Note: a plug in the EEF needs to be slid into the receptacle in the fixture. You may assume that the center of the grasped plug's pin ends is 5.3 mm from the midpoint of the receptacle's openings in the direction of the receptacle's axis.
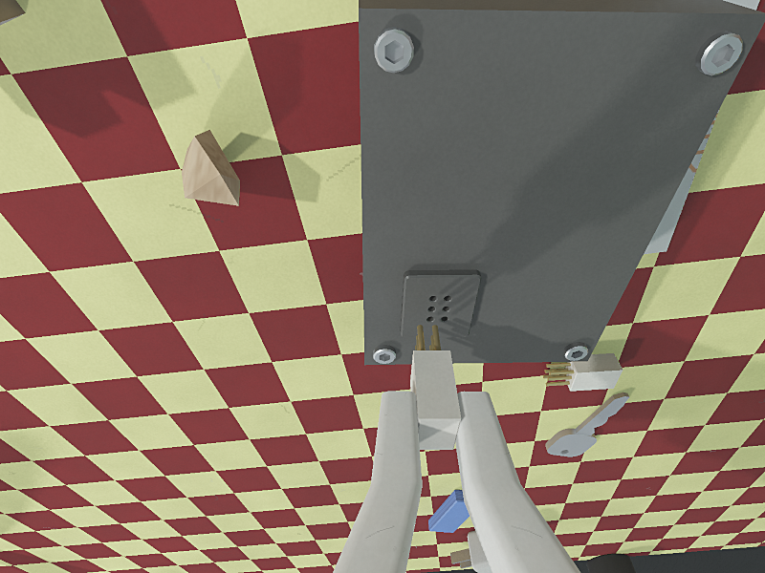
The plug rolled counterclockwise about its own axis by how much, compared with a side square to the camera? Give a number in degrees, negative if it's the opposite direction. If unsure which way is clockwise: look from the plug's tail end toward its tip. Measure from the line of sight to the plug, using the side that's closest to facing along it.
-9
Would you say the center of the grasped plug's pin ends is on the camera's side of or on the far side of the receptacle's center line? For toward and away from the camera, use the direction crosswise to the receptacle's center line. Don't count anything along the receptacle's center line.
Far side
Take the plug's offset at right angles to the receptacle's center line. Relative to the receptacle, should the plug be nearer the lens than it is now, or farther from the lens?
Nearer
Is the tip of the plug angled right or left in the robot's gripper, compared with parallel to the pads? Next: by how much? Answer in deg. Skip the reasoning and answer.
0°
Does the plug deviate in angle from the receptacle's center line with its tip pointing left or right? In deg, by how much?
Right, 1°
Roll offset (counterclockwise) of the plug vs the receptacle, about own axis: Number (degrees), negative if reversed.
0
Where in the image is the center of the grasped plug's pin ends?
[426, 336]
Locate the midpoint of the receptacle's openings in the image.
[439, 309]
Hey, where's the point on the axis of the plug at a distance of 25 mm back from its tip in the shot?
[436, 432]
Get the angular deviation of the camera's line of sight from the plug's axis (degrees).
49°
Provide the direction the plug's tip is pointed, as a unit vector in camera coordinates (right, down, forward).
[-0.01, -0.67, 0.75]
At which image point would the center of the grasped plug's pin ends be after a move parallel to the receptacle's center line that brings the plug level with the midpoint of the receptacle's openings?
[423, 320]
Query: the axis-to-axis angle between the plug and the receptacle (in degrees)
1°
